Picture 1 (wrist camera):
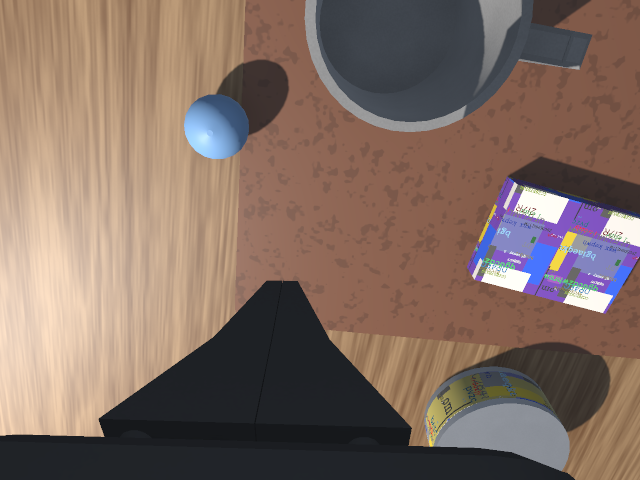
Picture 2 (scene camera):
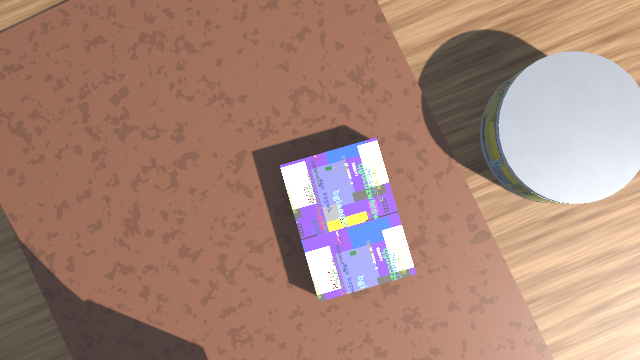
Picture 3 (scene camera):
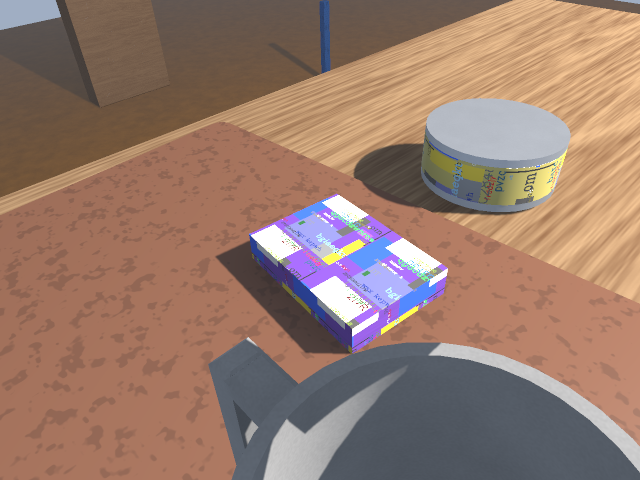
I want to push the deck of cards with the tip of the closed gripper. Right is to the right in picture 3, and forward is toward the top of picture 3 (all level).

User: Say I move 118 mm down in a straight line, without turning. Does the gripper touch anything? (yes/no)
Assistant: no
